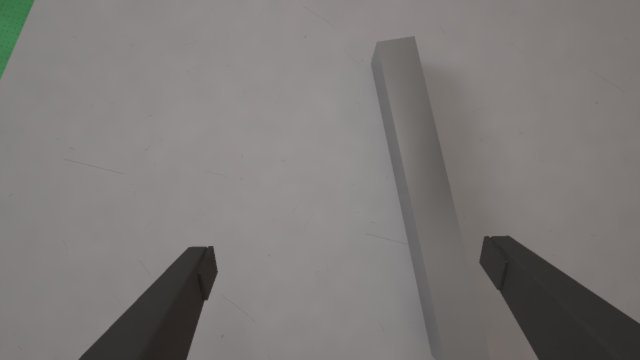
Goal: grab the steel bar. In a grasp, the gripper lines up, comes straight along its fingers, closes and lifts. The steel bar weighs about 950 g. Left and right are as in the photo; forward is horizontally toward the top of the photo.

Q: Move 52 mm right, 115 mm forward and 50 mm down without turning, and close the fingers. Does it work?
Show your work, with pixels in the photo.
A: Open fingertips: [351, 35] and [520, 30]
Their height above the table: 55 mm
Way in: clear.
Between the pads: nothing. They close 31 mm short of it.
Answer: No.

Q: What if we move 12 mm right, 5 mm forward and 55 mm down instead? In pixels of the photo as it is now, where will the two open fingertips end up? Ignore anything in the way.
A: [270, 243] and [455, 237]

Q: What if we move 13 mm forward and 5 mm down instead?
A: [221, 222] and [472, 213]

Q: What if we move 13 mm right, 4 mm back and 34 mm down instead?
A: [267, 265] and [477, 258]

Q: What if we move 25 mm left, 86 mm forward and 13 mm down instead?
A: [175, 48] and [391, 41]

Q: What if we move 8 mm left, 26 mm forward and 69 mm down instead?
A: [239, 204] and [407, 199]

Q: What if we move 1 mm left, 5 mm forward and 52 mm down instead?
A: [244, 244] and [431, 238]

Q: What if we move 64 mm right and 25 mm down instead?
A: [388, 256] and [608, 248]
